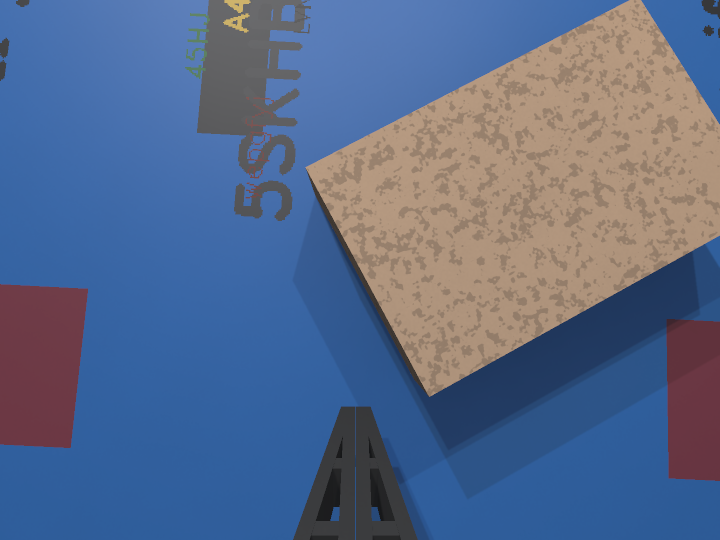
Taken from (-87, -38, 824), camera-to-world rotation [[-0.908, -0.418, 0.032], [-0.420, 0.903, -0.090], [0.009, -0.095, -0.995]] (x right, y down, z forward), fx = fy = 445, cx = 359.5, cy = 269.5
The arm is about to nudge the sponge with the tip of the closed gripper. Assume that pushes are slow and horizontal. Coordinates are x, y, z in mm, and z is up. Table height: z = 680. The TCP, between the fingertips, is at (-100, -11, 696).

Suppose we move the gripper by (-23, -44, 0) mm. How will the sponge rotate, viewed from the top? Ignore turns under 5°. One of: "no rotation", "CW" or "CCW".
CCW

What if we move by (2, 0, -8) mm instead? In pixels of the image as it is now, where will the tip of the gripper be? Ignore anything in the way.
(350, 411)

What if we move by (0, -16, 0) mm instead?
(379, 367)
